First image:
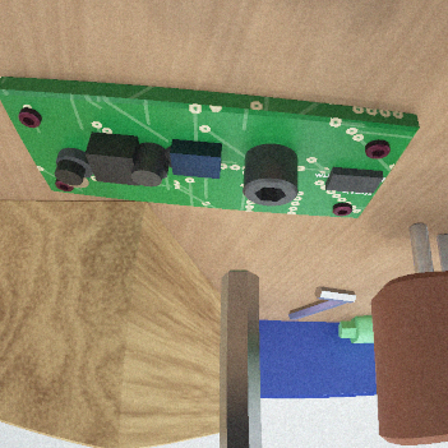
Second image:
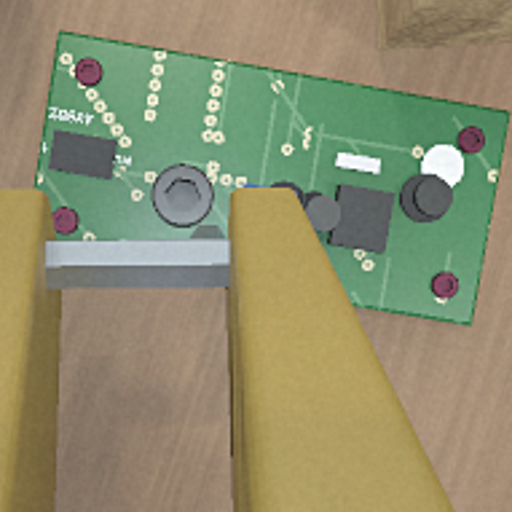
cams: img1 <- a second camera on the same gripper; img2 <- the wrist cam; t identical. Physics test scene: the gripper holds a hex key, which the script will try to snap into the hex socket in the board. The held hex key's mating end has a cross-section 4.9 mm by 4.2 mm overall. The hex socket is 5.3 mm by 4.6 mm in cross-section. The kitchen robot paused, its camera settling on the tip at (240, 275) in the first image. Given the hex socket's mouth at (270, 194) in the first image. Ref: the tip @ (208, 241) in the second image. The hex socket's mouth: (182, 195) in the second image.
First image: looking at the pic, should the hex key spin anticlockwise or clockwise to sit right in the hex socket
clockwise
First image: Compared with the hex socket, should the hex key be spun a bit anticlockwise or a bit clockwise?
clockwise
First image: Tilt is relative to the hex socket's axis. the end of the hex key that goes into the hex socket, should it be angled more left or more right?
right
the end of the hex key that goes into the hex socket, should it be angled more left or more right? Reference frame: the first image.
right
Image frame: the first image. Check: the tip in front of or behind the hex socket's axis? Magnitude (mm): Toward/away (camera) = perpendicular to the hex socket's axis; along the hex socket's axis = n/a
6.4 mm in front
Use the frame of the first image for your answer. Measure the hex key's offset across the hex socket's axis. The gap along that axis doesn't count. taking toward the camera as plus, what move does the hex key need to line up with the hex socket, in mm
-6.4 mm
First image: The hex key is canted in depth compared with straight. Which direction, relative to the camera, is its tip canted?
Away from the camera
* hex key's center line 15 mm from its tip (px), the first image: (239, 389)
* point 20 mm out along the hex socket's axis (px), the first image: (268, 318)
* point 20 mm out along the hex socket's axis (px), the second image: (181, 185)
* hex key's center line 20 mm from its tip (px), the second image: (205, 250)
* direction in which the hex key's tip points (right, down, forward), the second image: [-0.01, -0.12, 0.99]
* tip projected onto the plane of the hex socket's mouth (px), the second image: (206, 242)
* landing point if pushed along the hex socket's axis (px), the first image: (245, 172)
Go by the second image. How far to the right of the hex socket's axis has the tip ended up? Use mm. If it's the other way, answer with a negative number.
3.4
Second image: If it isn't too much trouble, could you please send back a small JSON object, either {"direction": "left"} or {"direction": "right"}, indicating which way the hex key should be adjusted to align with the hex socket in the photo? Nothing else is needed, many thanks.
{"direction": "left"}
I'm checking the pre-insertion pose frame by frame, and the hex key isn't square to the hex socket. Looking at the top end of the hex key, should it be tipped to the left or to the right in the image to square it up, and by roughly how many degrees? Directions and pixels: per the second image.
To the right, about 1.9°
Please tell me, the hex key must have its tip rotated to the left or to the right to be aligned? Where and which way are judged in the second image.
To the left.
